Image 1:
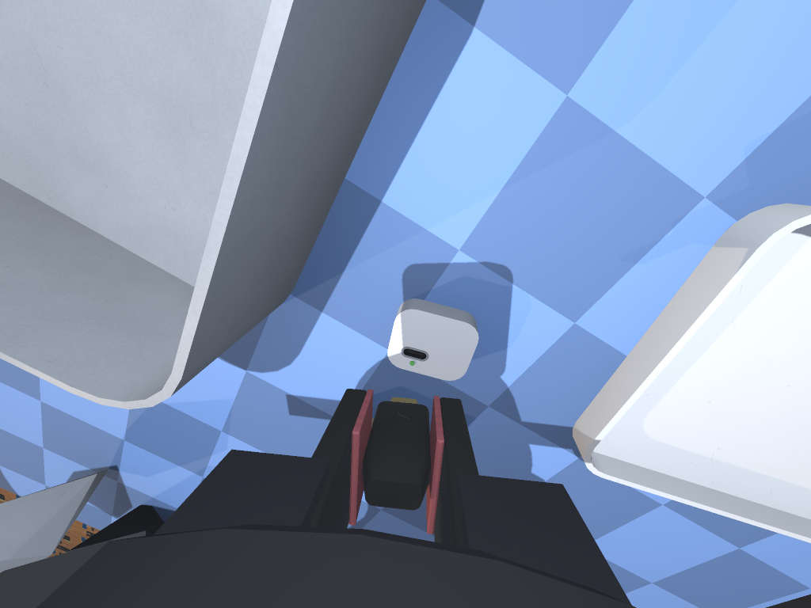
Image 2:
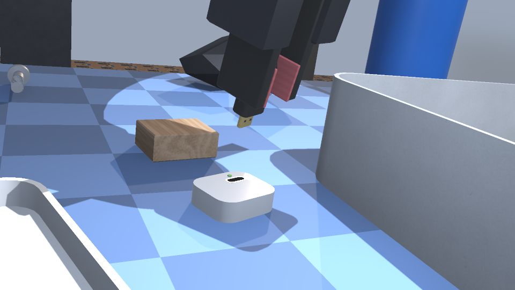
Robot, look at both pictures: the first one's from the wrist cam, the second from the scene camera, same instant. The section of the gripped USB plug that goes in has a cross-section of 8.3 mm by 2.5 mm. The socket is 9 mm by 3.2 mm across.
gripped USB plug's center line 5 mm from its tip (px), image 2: (246, 115)
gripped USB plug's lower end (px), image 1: (404, 401)
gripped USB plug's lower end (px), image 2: (243, 125)
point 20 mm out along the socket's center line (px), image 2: (241, 137)

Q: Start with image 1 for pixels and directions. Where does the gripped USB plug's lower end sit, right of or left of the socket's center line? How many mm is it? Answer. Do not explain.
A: left, 0.6 mm
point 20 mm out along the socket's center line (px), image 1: (408, 389)

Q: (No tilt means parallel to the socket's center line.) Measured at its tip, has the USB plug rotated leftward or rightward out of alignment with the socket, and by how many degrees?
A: Leftward, 2°

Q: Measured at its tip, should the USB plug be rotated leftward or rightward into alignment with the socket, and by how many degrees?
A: Rightward, 2°
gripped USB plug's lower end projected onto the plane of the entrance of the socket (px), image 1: (413, 353)
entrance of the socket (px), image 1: (414, 354)

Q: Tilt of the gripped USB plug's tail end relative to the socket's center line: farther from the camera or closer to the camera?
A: closer
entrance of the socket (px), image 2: (235, 179)
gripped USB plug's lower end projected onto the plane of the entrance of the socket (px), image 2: (236, 179)
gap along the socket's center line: 25.2 mm

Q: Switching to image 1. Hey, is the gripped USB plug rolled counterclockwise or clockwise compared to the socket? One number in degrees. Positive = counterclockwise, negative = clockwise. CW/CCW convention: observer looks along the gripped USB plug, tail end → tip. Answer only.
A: 10
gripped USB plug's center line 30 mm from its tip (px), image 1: (395, 479)

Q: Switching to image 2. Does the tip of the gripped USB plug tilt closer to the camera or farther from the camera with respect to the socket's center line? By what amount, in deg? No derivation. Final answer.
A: farther, 11 degrees

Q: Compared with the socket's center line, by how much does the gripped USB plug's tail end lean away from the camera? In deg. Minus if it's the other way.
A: -11
